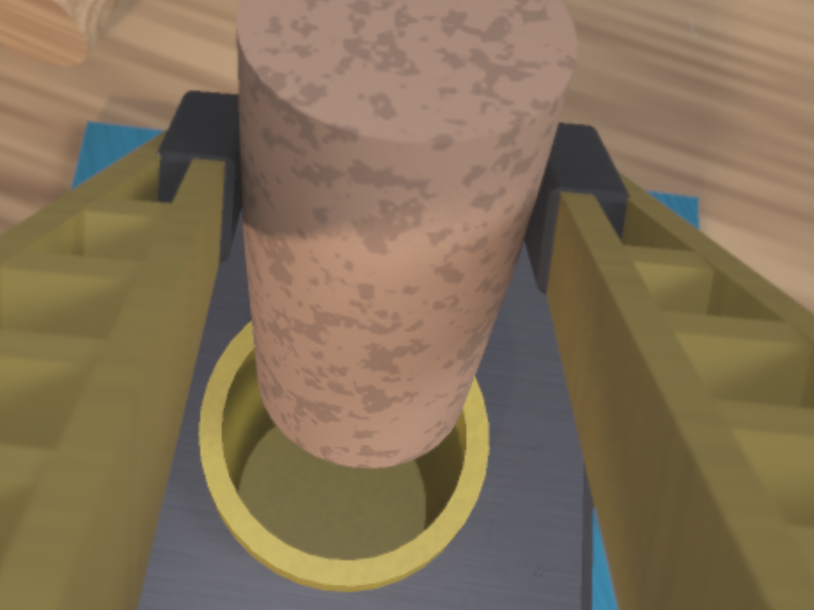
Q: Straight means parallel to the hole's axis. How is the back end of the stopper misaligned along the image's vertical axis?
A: Tilted up

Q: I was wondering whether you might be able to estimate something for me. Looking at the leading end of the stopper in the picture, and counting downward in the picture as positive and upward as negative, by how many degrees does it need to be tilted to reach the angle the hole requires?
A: -20.5°

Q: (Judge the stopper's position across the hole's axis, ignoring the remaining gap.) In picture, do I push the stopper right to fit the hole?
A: No

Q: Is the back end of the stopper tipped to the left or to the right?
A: right

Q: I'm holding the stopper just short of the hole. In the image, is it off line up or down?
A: up

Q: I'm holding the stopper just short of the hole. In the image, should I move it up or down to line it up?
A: down

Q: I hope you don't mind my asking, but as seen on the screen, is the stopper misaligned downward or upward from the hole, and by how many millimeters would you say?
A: Upward, 3.2 mm
